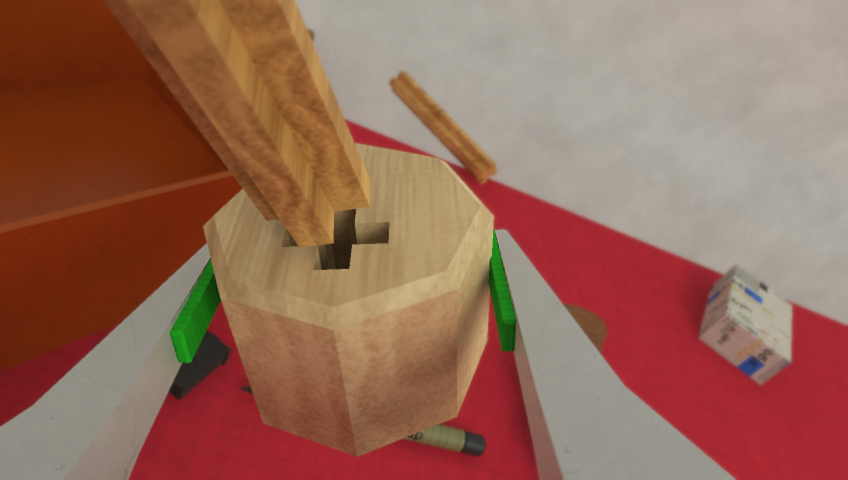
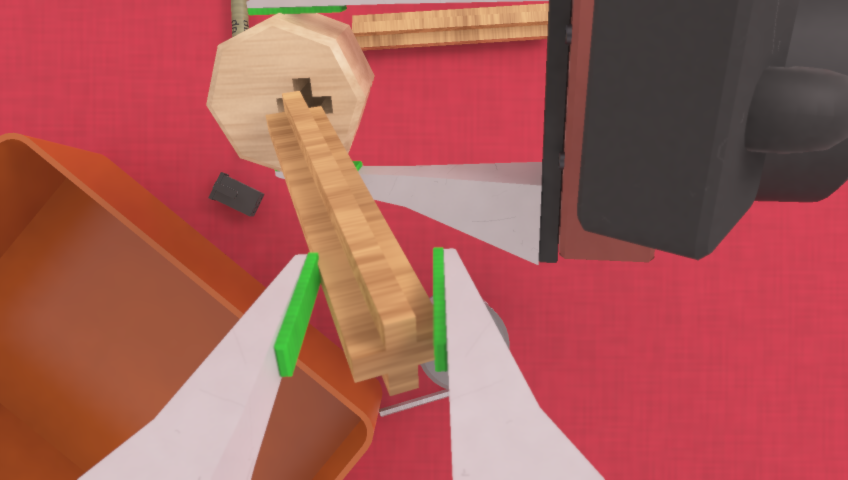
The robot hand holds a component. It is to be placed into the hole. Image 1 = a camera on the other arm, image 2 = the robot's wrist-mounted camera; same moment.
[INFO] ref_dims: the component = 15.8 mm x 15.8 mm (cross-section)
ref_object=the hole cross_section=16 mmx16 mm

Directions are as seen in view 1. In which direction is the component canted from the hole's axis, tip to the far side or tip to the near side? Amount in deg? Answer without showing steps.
18° to the far side
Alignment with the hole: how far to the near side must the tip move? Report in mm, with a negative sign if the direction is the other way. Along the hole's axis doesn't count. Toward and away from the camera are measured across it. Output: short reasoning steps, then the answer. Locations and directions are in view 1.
View 1: tip at (318, 200), hole at (336, 234)
View 2: tip at (294, 118), hole at (304, 105)
Let g be the gap along the axis, d the offset away from view 1's camera, and s the offset to the right in view 1
s ≈ -1.8 mm
In view 1 it looks 5.5 mm out along the axis: 0.79 g + 0.61 d + 0.01 s = 5.5
In view 2 it looks -0.1 mm across the axis (right is positive): -0.59 d - 0.81 s = -0.1
Solving: g = 4.9 mm, d = 2.6 mm
Answer: 2.6
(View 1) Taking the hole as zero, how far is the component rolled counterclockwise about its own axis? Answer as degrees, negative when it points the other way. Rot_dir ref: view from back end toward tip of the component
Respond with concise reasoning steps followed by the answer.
Across its tip, its midline runs from (268, 207) to (369, 192)
Matched to the hole, that would run from (268, 207) to (369, 192)
So it's rolled about 0°
Answer: 0
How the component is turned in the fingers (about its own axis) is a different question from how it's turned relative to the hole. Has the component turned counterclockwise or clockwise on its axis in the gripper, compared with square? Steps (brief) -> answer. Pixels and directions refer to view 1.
Across its tip, its midline runs from (268, 207) to (369, 192)
Square in the fingers, that would run from (268, 208) to (369, 191)
So it's rolled about 2° clockwise
Answer: clockwise
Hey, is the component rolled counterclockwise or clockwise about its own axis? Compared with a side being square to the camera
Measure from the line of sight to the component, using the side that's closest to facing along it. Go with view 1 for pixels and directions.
clockwise
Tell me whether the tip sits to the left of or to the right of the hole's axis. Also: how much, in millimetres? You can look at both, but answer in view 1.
1.8 mm left
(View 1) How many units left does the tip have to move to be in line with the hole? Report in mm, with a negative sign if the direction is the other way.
-1.8
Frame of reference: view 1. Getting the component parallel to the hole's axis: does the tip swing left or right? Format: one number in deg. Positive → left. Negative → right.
12
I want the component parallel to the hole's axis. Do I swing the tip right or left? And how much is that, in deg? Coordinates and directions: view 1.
12° left
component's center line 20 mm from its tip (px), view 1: (266, 109)
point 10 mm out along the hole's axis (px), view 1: (327, 179)
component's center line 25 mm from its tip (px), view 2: (311, 156)
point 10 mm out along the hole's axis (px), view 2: (298, 115)
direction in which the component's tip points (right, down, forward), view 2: [-0.34, -0.53, 0.78]
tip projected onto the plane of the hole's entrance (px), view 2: (298, 114)
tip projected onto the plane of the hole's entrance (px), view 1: (323, 225)
